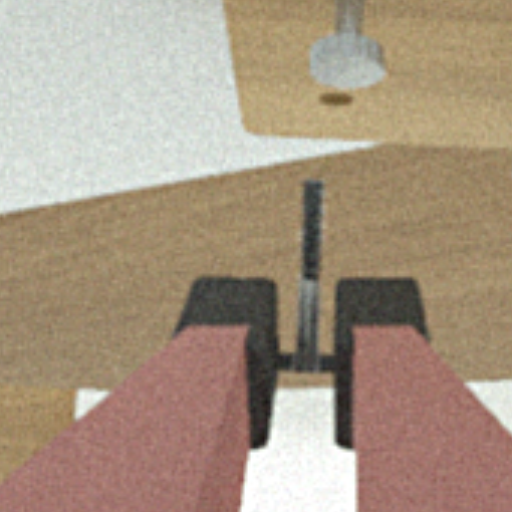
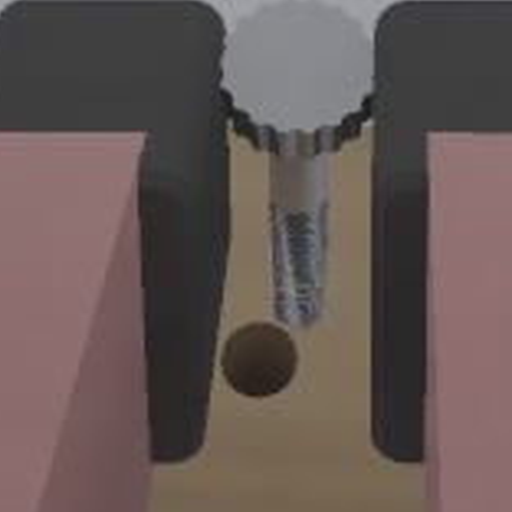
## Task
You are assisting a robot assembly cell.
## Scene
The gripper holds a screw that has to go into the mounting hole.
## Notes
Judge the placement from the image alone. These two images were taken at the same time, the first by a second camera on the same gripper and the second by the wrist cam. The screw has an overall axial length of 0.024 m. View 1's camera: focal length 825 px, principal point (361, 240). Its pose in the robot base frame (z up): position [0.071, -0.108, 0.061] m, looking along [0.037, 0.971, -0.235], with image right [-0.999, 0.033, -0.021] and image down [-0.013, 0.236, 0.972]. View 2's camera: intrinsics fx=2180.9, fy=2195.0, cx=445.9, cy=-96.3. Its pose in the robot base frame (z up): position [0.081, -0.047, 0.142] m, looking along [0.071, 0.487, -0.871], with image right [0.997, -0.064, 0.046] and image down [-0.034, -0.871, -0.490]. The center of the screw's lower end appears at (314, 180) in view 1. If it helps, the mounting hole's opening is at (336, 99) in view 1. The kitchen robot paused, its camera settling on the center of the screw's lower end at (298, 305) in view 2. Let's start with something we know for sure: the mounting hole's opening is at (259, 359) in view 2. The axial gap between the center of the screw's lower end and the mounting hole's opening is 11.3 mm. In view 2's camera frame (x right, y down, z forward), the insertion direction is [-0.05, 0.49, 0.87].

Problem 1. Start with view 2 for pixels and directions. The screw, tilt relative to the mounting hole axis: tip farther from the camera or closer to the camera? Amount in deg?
7.2° closer

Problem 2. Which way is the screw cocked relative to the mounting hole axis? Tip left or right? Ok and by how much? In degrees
1.3° left

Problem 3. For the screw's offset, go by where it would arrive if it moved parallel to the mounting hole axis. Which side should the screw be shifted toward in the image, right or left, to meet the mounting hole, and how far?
Left, 2.4 mm

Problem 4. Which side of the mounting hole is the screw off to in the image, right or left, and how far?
Right, 2.4 mm

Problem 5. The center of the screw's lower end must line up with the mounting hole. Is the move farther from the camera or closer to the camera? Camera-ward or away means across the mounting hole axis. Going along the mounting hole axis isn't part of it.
farther

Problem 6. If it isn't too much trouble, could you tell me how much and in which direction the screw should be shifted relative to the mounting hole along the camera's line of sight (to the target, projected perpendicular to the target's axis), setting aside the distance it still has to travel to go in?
0.8 mm away from the camera

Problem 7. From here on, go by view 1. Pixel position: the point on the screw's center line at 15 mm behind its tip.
(309, 299)

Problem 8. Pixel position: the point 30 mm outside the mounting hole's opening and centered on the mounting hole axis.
(329, 328)

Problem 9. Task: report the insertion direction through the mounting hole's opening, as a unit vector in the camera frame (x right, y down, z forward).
[0.02, -0.97, 0.24]

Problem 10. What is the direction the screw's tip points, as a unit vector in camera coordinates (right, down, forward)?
[0.03, -0.99, 0.11]

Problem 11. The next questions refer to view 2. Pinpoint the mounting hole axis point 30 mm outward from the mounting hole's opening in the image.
(240, 157)

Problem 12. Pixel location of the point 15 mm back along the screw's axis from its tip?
(298, 164)

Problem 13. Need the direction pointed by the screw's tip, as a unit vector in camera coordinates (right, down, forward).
[-0.05, 0.60, 0.80]

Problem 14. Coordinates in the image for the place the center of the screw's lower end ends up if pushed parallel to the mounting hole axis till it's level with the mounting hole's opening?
(301, 370)

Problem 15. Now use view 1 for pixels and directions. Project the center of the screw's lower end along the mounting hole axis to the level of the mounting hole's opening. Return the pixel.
(317, 97)

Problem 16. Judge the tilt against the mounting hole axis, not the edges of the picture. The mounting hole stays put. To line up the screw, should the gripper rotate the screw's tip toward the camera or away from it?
Rotate the tip 7.3° away from the camera.

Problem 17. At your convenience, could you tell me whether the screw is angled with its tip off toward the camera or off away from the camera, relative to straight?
Toward
